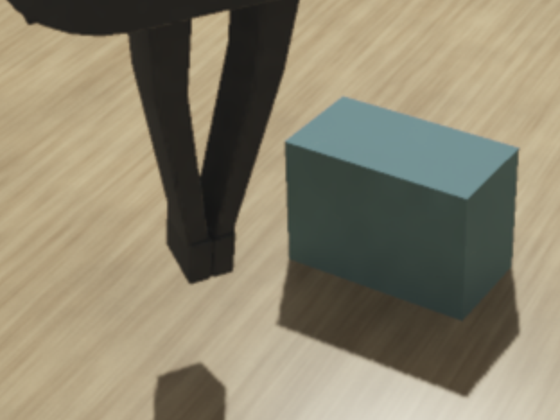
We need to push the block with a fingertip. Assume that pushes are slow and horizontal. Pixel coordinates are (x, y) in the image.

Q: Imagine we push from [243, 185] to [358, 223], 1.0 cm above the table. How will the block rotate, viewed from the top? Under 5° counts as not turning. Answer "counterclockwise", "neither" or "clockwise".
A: neither
